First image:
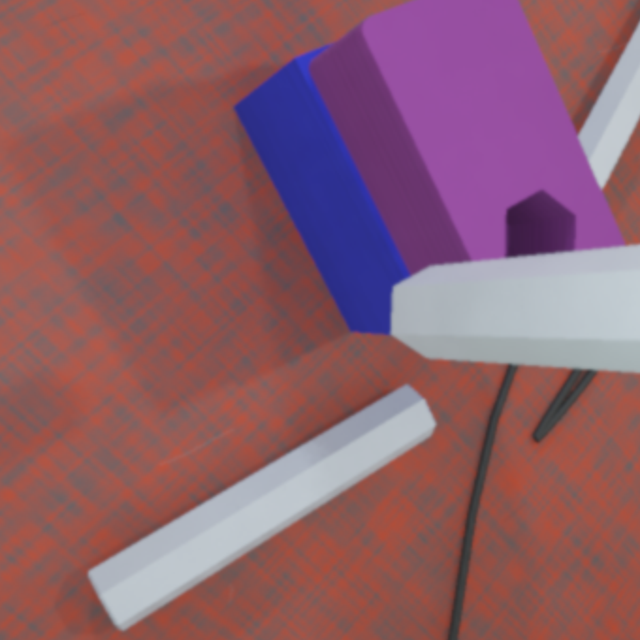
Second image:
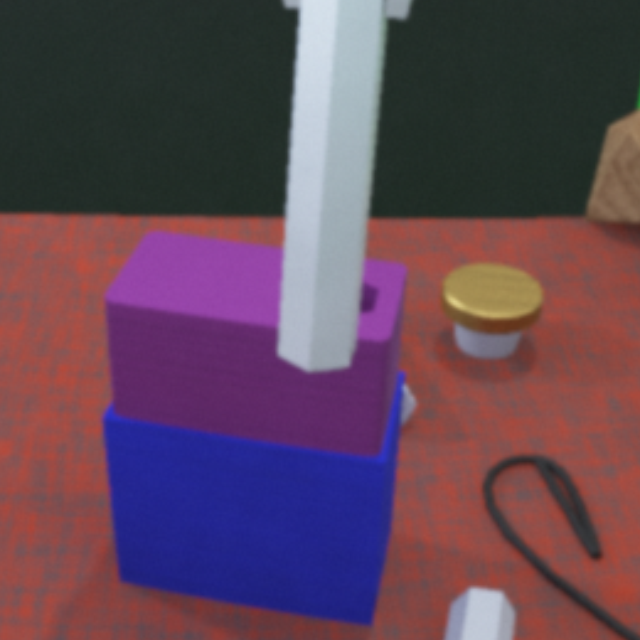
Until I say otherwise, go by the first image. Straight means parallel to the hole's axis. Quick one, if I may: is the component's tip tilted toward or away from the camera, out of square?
Toward
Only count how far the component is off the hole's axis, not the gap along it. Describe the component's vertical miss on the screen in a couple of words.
Too far down
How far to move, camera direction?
34 mm away from the camera.
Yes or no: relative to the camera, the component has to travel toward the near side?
No
